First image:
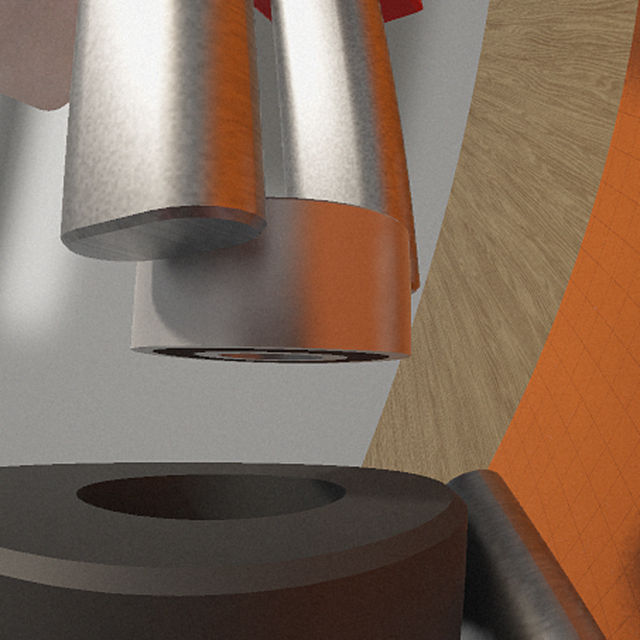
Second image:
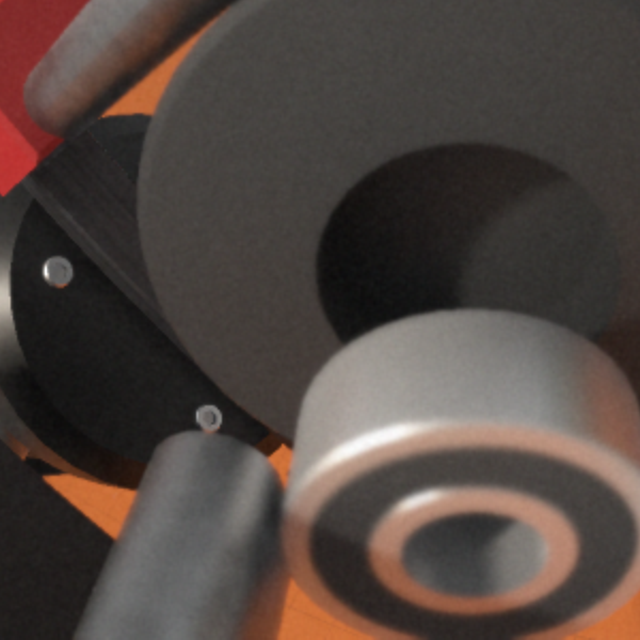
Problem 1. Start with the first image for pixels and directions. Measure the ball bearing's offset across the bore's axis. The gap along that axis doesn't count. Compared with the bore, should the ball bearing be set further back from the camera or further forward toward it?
Further back
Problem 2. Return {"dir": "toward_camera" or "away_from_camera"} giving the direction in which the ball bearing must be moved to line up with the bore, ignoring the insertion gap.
{"dir": "away_from_camera"}
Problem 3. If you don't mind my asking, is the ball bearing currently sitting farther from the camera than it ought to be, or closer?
closer
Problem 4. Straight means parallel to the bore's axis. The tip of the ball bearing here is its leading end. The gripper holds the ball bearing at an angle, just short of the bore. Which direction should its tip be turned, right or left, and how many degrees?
Right, 3.3 degrees
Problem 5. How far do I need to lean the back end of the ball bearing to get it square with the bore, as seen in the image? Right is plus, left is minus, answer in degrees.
-3.3°
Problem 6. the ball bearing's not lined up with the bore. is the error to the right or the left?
to the right
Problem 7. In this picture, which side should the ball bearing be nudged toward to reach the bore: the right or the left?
It should be nudged toward the left.
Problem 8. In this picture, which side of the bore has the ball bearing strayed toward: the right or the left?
It has strayed toward the right.
